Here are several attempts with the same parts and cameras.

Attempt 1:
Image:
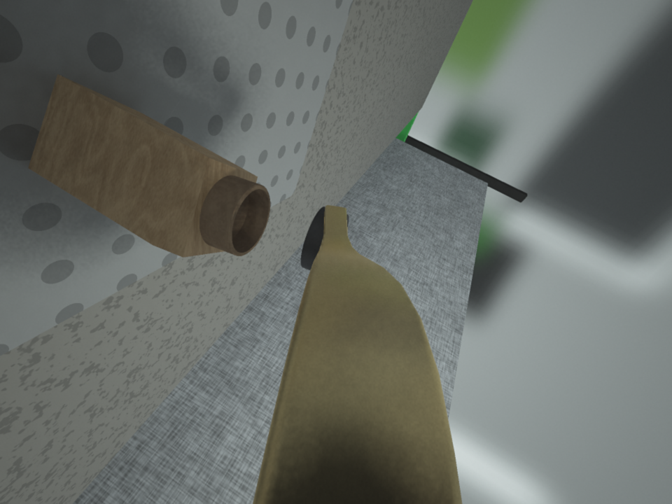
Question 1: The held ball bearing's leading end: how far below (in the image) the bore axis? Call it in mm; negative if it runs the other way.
-3

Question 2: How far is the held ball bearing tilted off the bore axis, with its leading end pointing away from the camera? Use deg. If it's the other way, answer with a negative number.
0

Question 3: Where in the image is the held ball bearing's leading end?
(314, 237)

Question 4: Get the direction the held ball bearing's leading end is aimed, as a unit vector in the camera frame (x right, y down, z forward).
[-0.93, -0.34, 0.15]

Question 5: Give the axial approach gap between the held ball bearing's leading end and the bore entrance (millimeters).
26

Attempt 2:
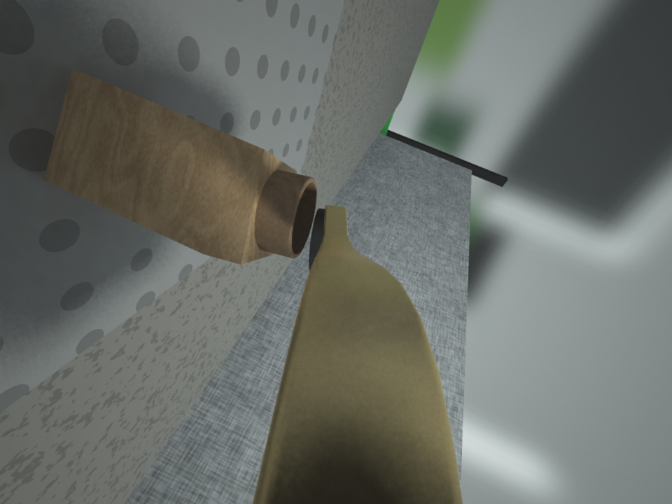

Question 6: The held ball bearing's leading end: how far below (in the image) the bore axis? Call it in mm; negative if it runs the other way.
7

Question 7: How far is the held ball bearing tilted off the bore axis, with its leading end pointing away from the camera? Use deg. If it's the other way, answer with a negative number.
-4

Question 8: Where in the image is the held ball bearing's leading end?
(315, 240)

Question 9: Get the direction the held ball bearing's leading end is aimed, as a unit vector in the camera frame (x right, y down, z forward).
[-0.99, -0.13, 0.05]

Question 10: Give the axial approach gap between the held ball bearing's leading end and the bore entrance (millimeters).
4

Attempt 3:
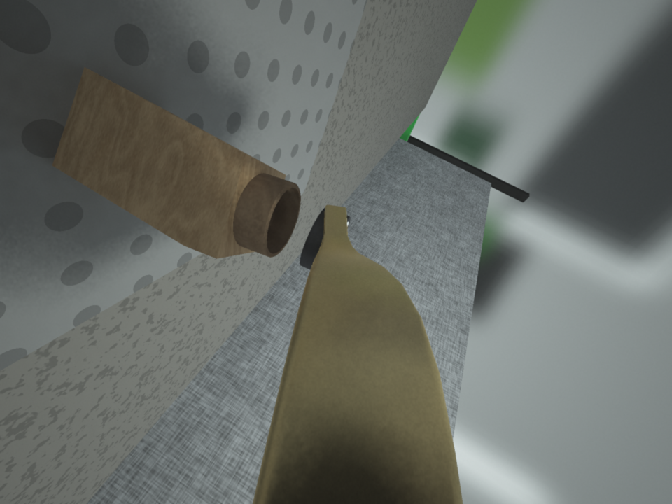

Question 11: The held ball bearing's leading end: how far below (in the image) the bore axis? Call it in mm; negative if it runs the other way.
2

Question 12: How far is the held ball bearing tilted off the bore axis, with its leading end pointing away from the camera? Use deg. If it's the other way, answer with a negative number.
-3

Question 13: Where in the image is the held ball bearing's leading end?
(314, 236)

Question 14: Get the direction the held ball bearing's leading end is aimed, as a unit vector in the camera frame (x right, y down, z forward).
[-0.91, -0.41, 0.09]

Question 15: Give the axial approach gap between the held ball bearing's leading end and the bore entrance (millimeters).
12

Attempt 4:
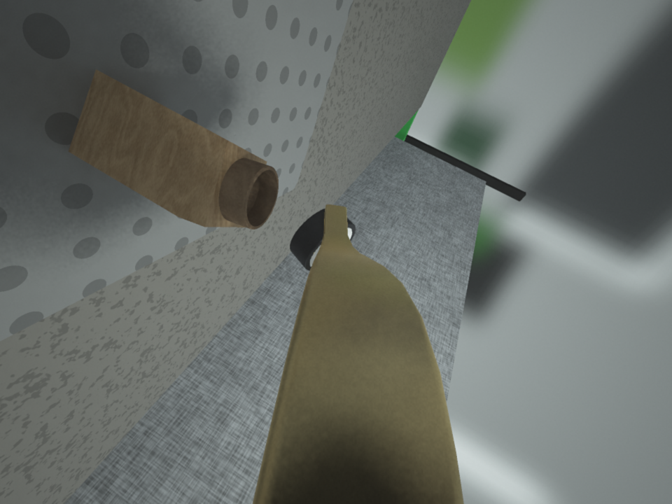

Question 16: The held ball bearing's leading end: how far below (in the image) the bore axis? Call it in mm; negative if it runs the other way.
6

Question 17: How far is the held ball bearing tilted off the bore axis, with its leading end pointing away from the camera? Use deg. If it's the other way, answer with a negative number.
14

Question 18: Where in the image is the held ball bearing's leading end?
(315, 231)

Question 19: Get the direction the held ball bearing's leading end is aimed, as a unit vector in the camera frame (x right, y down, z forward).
[-0.64, -0.70, 0.32]

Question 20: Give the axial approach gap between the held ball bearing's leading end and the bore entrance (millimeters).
31

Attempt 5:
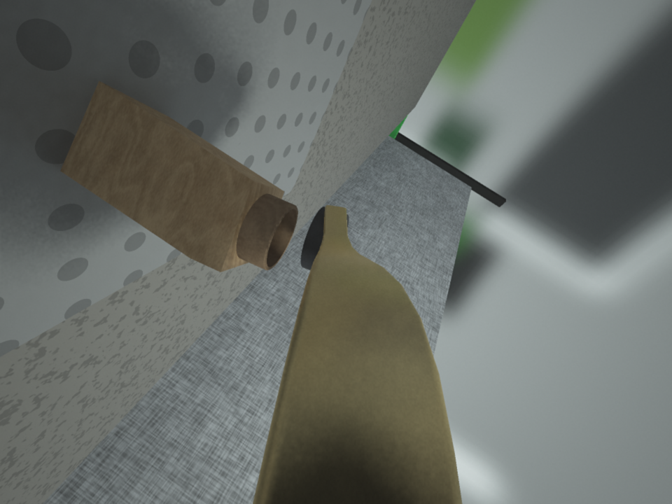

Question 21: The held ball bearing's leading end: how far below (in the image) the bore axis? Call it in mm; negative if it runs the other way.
-6

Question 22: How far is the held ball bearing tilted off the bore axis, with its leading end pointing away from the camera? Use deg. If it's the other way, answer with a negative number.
5

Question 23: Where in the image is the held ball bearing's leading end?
(314, 237)

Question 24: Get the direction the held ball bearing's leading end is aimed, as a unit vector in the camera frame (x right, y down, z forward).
[-0.93, -0.34, 0.15]

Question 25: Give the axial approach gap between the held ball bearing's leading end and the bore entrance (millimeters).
13

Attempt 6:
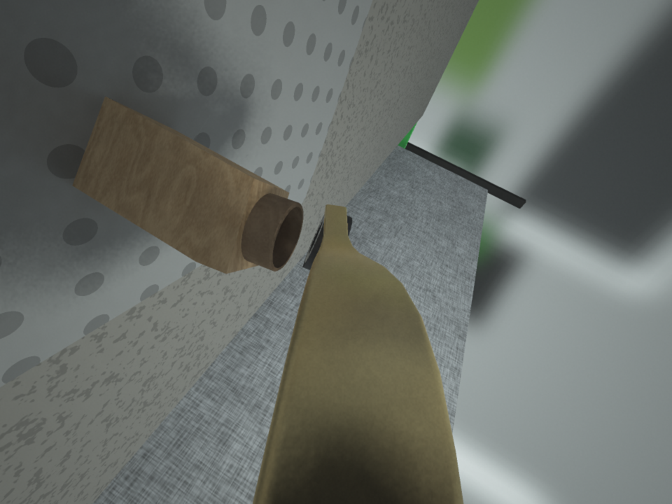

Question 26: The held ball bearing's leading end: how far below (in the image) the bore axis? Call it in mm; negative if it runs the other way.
-4

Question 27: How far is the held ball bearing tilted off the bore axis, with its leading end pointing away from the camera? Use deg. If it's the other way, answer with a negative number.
-17

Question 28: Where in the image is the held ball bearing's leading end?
(315, 237)

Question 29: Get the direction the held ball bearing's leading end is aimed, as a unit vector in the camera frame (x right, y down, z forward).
[-0.91, -0.39, -0.15]

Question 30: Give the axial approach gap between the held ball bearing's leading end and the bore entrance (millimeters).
12

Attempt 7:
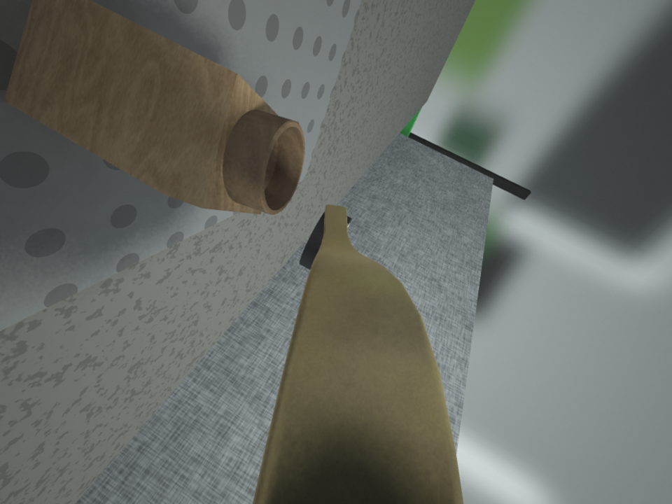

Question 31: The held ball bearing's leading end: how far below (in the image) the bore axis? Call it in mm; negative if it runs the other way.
19

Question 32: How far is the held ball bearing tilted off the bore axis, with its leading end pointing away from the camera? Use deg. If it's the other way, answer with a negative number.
-6

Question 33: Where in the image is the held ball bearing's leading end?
(314, 235)

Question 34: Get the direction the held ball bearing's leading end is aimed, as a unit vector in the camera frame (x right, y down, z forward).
[-0.89, -0.46, 0.02]

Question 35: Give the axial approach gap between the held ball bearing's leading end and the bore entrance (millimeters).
11

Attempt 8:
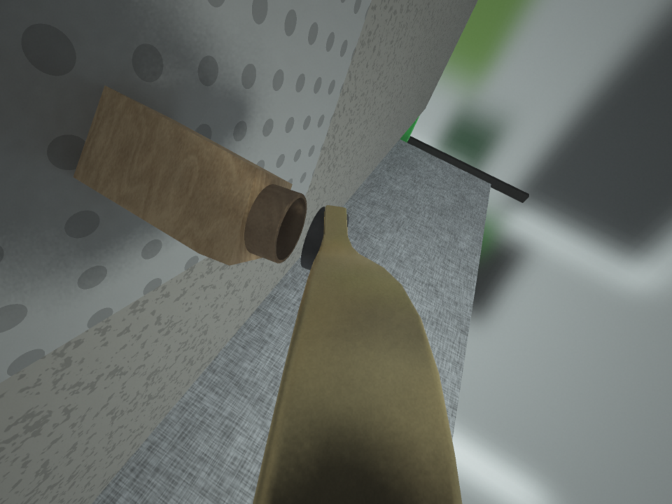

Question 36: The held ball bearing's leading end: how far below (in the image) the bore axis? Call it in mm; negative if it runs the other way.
0

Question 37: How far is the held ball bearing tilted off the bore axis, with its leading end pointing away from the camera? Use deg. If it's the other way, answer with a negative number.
0

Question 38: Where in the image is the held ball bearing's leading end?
(314, 237)

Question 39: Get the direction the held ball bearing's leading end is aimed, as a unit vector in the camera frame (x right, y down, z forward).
[-0.93, -0.34, 0.15]

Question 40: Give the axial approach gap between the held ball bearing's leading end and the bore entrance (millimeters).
10
